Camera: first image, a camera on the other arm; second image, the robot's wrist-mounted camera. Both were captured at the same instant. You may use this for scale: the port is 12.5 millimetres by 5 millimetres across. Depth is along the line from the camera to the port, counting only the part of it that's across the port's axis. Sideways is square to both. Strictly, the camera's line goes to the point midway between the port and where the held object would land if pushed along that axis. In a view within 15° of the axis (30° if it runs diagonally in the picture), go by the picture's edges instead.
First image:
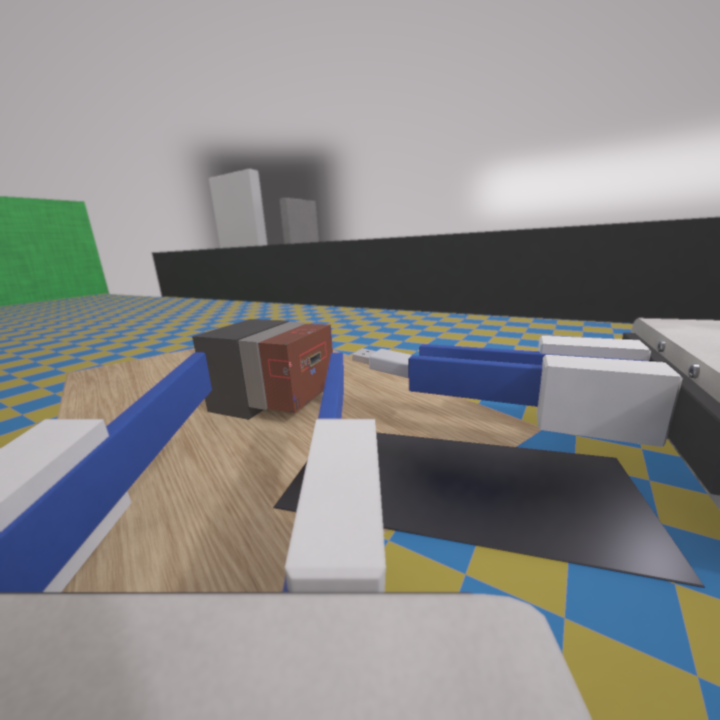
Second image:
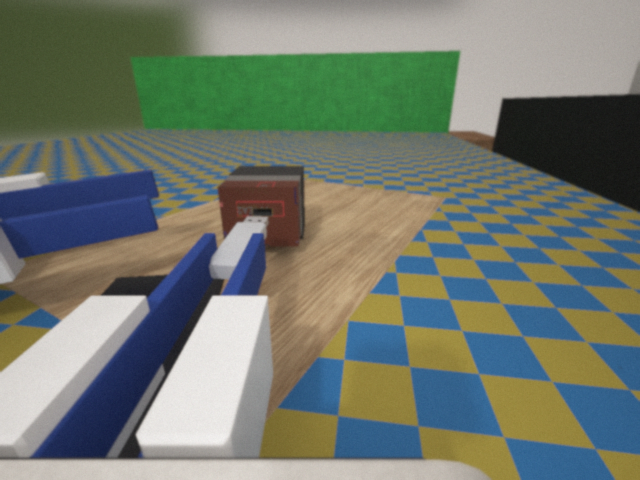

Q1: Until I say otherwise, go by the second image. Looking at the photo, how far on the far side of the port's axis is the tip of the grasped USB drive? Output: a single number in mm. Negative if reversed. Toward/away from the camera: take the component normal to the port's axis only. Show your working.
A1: The second image: tip at (257, 220), port at (262, 212)
The first image: tip at (357, 354), port at (315, 358)
Let g be the gap along the axis, d the offset away from the second image's camera, and s the offset to the right in the second image
s ≈ -0.3 mm
In the second image it looks 5.1 mm out along the axis: 0.35 g + 0.94 d = 5.1
In the first image it looks 24.1 mm out along the axis: 0.86 g - 0.08 d + 0.5 s = 24.1
Solving: g = 27.7 mm, d = -4.9 mm
So: -4.9
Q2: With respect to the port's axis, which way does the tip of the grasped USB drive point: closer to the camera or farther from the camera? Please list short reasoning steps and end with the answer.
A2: Tip at (257, 220)
50 mm back along its center line: (227, 268)
If it were straight, that would be at (237, 258)
The difference has a component of 13.5 px farther from the camera
At about 2.02 px/mm, that's 13.5 / 2.02 = 6.7 mm
Its tail end leans asin(6.7 / 50) = 8° that way, so its tip points closer to the camera
So: closer
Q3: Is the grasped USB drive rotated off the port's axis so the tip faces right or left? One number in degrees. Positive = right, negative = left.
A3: 2
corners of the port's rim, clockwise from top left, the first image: (309, 358), (320, 352), (320, 359), (310, 365)
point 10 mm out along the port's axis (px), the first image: (329, 360)
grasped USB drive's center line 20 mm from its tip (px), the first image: (387, 361)
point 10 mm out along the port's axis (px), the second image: (260, 217)
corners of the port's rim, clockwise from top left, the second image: (252, 208), (271, 208), (272, 215), (253, 215)
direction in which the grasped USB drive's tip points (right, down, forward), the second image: [0.10, -0.48, 0.87]
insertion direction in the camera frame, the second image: [0.00, -0.39, 0.92]
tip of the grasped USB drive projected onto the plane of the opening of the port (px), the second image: (265, 205)
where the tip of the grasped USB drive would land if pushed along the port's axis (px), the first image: (316, 351)
